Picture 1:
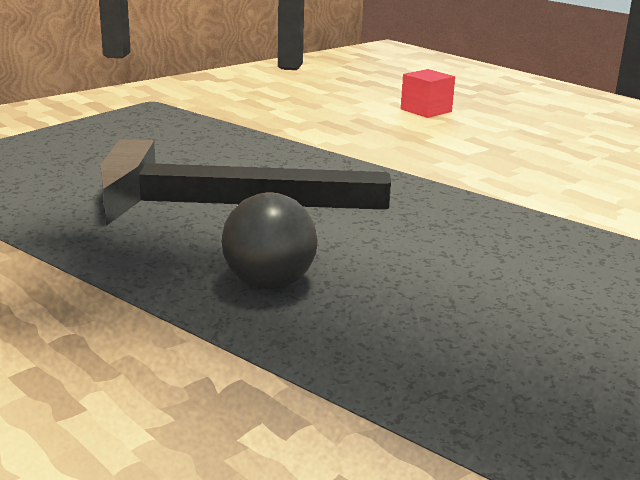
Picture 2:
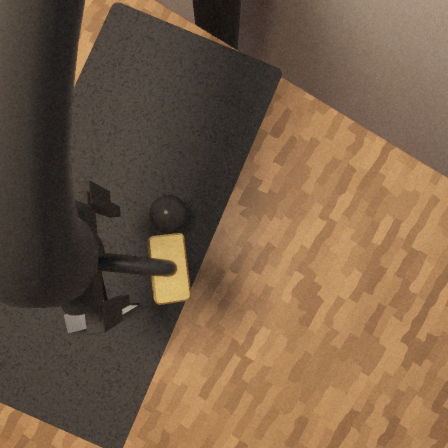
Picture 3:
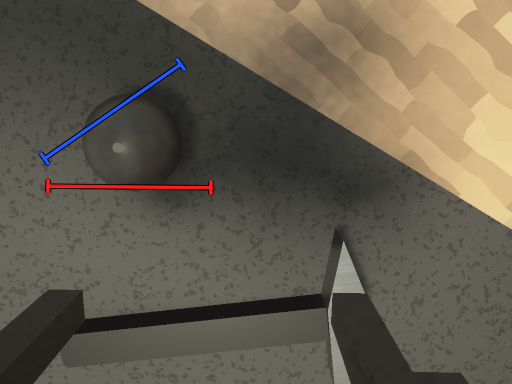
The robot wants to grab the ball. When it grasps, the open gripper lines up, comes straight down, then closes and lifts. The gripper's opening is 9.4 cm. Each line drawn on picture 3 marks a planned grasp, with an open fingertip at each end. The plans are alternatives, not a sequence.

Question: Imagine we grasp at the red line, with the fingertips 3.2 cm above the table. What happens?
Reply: It slips out as the fingers close.

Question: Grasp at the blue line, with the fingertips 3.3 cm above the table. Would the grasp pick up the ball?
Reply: No
